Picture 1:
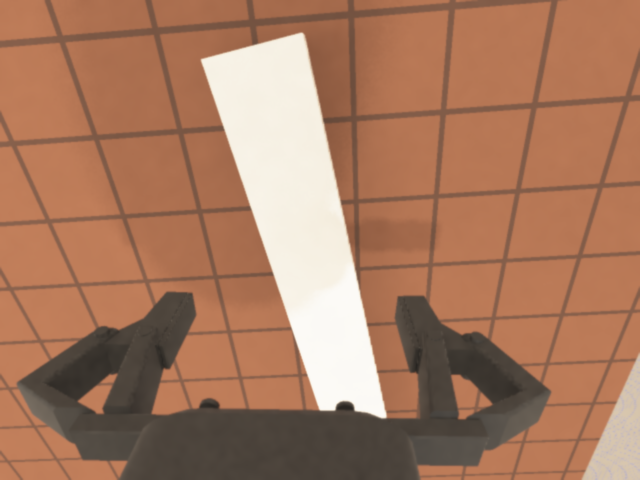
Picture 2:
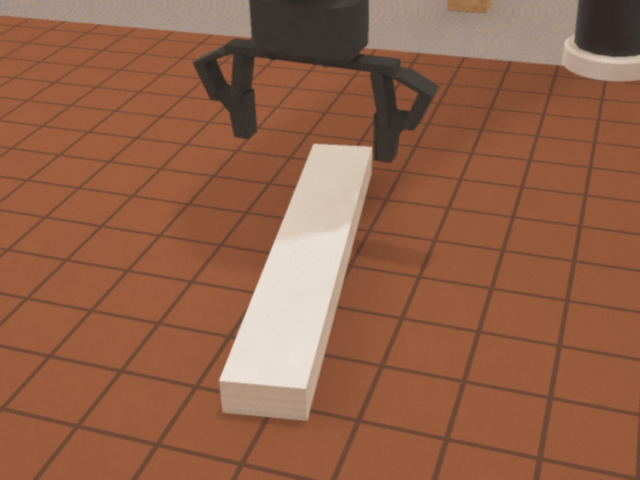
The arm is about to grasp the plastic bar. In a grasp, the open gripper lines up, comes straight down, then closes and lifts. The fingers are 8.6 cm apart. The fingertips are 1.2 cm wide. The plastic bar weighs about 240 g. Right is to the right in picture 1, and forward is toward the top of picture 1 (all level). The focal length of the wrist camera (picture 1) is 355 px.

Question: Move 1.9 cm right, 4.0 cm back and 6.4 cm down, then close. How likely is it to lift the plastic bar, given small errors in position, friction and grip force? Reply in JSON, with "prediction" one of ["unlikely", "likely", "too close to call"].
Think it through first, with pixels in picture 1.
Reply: Open fingertips: (267, 291) and (401, 294)
Their height above the table: 0.5 cm
Way in: clear.
The fingers overlap it by 1.7 cm from their tips.
Width at the pads: 4.8 cm
Once gripped, the pads press on it about 15° from head-on.
Weight: about 240 g
Center of mass: (322, 294), 0.4 cm horizontally from the middle of where it's gripped
The pads can hold that.
Answer: {"prediction": "likely"}
